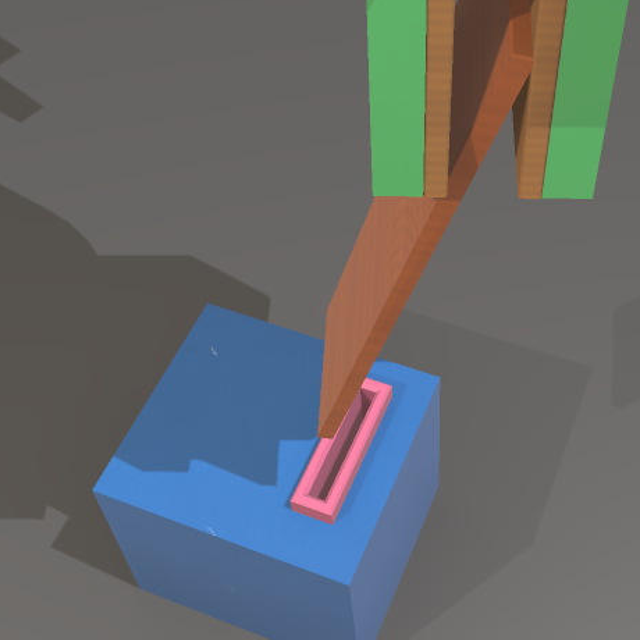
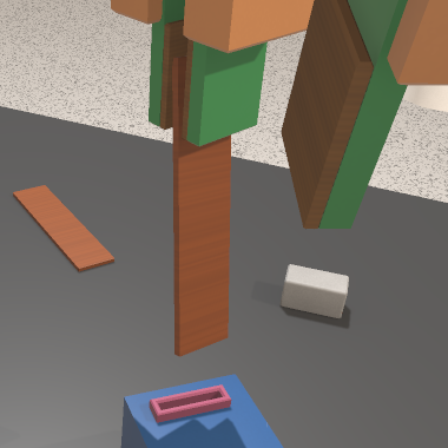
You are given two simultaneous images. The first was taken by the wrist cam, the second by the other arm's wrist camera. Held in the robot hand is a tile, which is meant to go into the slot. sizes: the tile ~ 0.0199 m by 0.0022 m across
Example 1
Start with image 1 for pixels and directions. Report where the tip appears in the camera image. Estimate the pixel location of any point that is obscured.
[329, 373]

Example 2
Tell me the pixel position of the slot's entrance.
[342, 440]

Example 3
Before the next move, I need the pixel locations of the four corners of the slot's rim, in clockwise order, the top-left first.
[359, 385], [376, 390], [324, 498], [307, 492]

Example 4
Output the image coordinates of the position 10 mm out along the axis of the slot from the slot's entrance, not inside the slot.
[338, 407]

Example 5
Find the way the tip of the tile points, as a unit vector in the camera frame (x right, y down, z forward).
[-0.26, 0.51, 0.82]

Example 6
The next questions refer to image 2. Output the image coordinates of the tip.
[202, 346]

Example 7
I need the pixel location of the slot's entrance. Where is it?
[190, 398]

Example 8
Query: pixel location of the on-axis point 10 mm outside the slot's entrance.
[193, 375]

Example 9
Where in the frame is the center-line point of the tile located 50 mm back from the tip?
[202, 178]

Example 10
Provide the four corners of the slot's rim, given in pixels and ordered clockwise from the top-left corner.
[158, 402], [219, 389], [223, 395], [161, 408]

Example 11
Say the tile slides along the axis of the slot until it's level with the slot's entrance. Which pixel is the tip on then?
[194, 398]

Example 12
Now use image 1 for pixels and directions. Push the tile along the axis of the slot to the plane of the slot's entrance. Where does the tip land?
[338, 447]

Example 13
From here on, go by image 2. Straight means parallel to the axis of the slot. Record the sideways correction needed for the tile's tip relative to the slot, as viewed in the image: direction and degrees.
Left, 7°

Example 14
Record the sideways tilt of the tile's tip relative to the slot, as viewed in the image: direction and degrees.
Right, 7°

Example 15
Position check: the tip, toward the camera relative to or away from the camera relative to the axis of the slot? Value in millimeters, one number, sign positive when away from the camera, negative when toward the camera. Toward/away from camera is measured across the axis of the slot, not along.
+0.6

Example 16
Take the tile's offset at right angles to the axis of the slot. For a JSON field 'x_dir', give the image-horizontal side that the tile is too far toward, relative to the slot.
right

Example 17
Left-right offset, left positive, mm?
-1.2 mm

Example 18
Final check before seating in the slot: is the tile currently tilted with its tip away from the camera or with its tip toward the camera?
It is tilted with its tip 16° toward the camera.

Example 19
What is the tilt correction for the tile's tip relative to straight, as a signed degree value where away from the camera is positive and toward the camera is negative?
+16°

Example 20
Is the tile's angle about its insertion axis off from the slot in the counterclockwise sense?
Yes.
